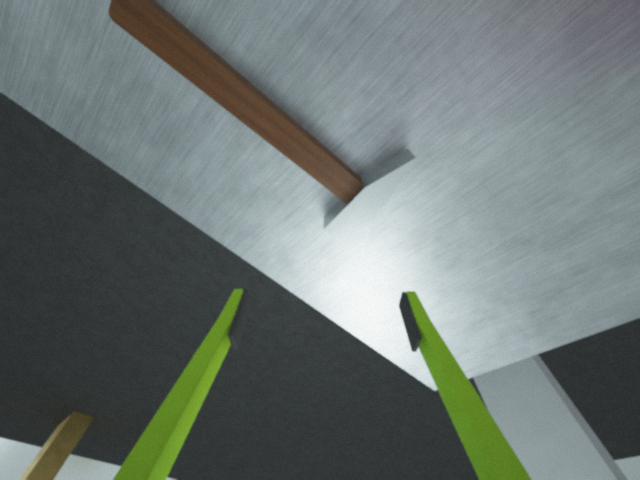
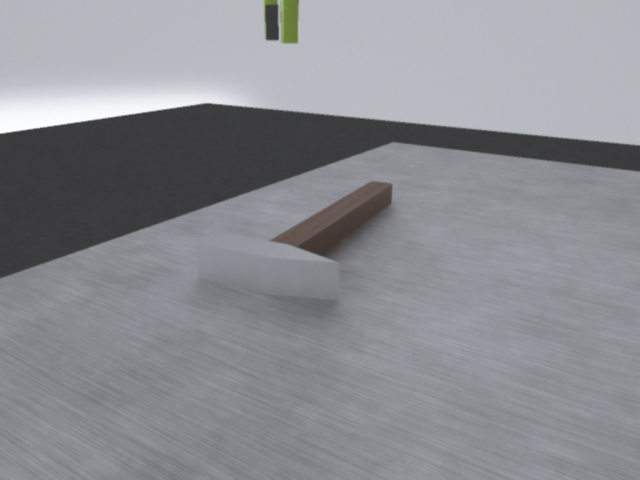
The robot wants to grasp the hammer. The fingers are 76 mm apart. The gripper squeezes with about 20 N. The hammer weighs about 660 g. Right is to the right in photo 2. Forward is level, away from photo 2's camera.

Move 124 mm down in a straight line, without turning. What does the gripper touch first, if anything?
Nothing
